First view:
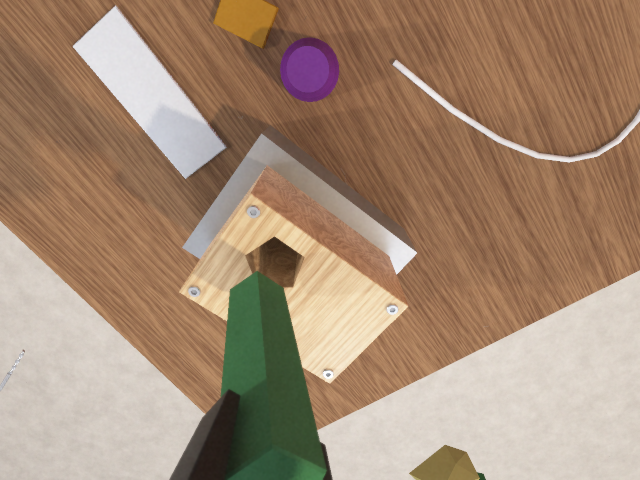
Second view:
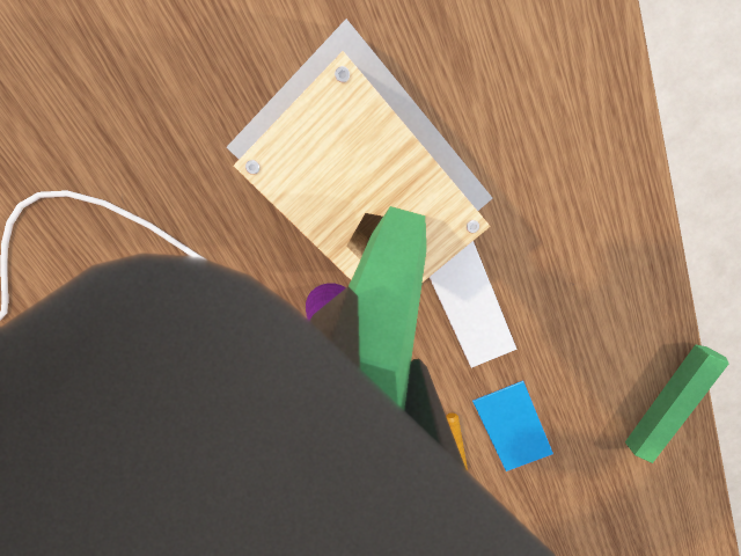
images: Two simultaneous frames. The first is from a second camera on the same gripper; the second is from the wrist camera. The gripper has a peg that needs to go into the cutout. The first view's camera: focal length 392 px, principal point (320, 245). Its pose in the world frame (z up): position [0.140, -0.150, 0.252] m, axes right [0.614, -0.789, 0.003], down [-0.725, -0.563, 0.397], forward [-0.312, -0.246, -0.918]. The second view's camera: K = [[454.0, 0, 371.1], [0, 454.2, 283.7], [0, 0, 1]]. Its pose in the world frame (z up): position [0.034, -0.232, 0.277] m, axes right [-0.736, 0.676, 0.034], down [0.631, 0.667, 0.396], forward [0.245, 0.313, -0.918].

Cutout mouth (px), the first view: (275, 265)
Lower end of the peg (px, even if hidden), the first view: (257, 296)
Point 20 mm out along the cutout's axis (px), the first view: (269, 287)
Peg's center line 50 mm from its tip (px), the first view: (262, 364)
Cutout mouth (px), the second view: (379, 242)
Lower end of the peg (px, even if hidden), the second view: (401, 233)
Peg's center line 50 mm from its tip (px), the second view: (384, 293)
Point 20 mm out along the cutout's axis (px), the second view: (381, 258)
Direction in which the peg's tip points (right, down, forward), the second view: [0.16, -0.45, 0.88]
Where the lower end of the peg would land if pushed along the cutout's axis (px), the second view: (398, 224)
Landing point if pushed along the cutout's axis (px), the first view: (260, 282)
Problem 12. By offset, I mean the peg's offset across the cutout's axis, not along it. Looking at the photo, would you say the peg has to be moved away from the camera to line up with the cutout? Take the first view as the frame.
No
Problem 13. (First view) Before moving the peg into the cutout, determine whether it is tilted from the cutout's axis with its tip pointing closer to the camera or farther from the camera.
Farther
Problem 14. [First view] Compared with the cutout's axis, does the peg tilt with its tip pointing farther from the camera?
Yes
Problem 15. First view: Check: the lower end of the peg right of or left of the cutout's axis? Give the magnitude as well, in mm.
Left, 4 mm
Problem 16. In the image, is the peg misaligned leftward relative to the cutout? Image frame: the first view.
Yes
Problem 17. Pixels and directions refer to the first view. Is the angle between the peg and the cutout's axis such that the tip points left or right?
Left
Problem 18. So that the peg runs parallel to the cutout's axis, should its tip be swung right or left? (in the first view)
Right
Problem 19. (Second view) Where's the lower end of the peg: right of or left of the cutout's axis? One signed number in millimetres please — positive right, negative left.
10
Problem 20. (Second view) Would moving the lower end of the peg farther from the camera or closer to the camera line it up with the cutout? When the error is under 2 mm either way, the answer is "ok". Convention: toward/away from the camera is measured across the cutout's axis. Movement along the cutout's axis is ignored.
Farther
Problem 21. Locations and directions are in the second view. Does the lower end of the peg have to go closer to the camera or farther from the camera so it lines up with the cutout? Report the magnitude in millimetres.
Farther, 5 mm
